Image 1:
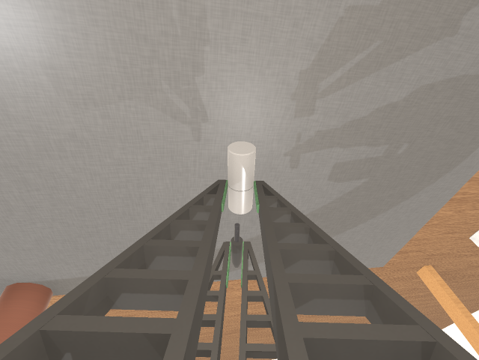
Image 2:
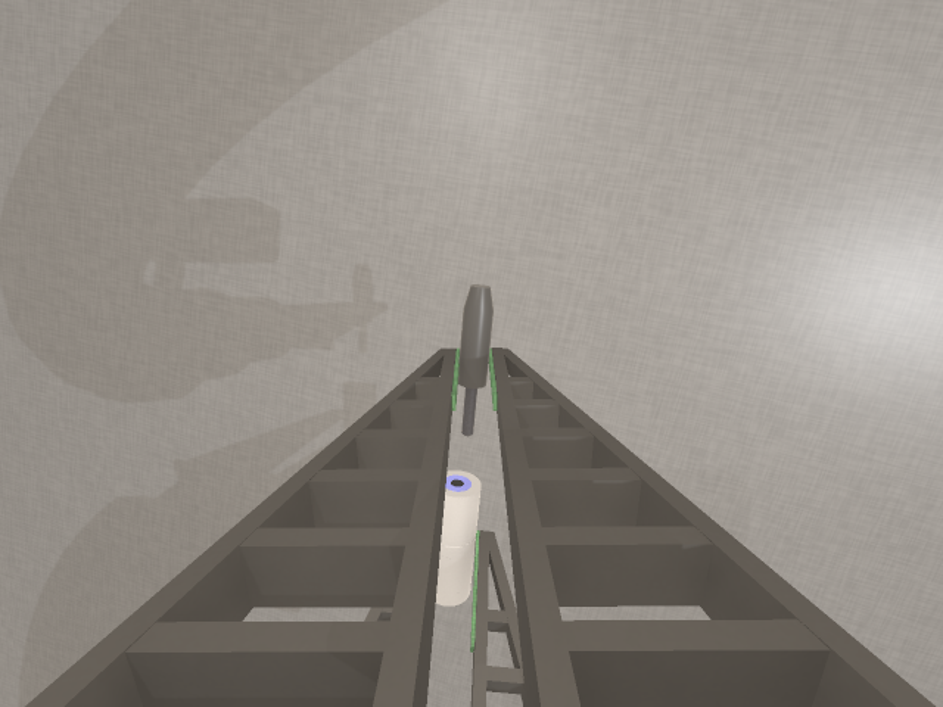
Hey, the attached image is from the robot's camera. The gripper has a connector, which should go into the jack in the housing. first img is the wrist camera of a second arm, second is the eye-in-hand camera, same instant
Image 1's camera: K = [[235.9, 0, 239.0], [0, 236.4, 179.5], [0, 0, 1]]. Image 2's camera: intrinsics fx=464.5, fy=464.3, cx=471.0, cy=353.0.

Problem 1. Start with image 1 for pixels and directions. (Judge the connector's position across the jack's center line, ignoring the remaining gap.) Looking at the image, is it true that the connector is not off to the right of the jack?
Yes
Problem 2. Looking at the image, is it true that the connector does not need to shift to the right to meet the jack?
No
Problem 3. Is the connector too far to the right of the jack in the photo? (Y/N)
N
